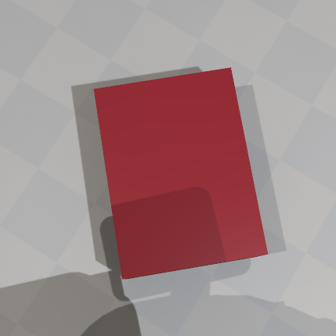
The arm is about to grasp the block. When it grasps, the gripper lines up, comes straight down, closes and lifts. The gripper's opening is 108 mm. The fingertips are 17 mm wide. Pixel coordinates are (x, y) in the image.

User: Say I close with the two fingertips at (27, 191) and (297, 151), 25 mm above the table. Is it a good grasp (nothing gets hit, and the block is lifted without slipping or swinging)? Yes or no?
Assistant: Yes
